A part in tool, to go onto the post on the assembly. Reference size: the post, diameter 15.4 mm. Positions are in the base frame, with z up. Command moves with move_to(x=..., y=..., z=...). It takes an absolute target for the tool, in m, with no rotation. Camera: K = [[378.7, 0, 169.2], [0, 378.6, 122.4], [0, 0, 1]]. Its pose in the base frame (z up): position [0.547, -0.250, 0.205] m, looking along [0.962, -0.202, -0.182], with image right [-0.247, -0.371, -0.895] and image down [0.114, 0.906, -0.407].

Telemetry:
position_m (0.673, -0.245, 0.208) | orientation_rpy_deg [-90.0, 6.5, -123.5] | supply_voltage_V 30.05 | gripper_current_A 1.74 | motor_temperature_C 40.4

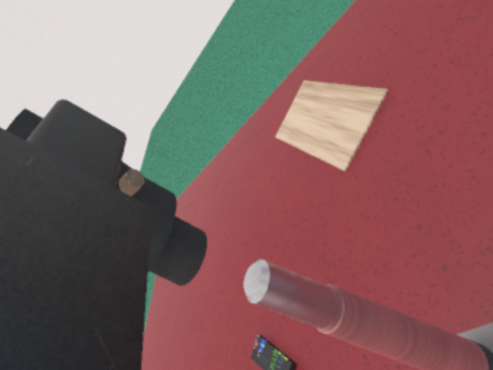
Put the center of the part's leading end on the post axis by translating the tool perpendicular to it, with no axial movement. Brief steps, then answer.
Now at (0.673, -0.245, 0.208)
Move by (0.003, 0.000, 0.000)
x: 0.673 + 0.003 = 0.676
y: -0.245 + 0.000 = -0.245
z: 0.208 + 0.000 = 0.208
So: move_to(x=0.676, y=-0.245, z=0.208)
